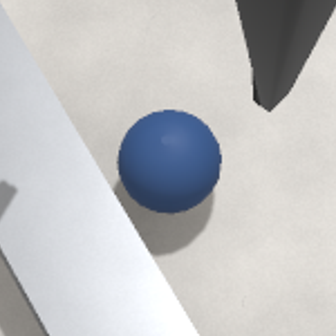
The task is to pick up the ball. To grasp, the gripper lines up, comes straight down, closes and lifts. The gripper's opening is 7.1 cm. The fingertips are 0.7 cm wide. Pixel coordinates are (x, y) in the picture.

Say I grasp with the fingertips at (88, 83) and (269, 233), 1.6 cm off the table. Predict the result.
It's held firmly, and lifts cleanly.
